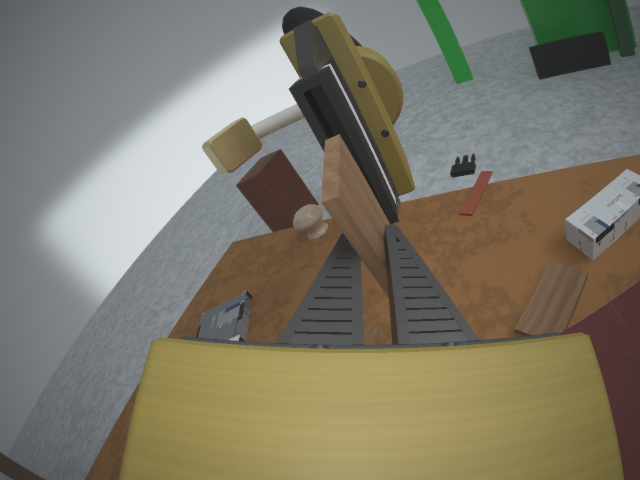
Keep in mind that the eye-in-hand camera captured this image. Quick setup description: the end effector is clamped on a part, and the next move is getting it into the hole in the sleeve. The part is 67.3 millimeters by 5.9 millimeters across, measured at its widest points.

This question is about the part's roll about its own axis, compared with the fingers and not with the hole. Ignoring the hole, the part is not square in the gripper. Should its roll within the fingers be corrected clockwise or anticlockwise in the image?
Clockwise

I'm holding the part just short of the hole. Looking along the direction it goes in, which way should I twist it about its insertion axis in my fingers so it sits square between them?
Clockwise

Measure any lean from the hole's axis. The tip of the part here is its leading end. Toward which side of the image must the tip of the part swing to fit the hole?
Right

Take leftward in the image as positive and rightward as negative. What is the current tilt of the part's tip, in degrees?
3°

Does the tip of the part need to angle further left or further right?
Further right

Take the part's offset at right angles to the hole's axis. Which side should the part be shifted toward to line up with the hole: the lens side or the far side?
the lens side

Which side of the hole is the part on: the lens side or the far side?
the far side

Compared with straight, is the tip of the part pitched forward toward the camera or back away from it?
The tip is pitched forward toward the camera.

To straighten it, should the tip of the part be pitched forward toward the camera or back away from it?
The tip should be pitched back away from the camera.

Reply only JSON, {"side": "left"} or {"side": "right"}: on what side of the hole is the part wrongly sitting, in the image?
{"side": "right"}

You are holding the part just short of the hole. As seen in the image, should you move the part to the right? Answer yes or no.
No

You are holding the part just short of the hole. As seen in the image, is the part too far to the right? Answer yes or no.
Yes
